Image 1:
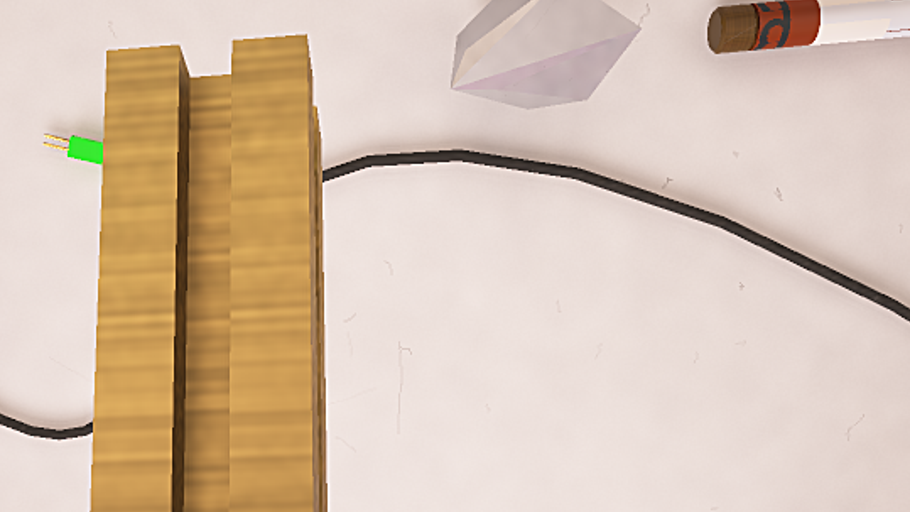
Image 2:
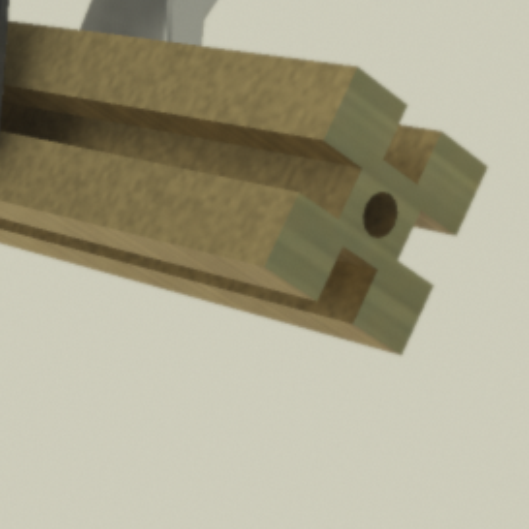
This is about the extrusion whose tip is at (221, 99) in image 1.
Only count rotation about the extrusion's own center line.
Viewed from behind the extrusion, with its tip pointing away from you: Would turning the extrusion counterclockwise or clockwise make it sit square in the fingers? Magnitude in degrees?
clockwise, 7 deg
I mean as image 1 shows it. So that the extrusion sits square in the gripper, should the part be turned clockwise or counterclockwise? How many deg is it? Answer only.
clockwise, 7 deg
